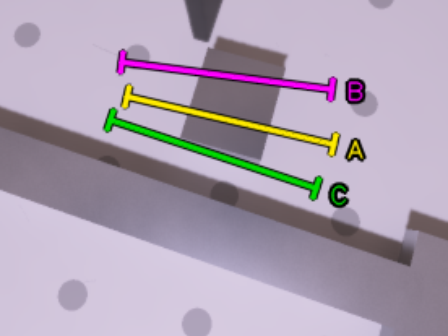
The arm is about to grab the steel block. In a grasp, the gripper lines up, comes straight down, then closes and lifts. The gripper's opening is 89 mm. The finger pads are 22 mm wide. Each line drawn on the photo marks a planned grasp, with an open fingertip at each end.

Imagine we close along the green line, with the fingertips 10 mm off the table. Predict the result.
It's held firmly, and lifts cleanly.
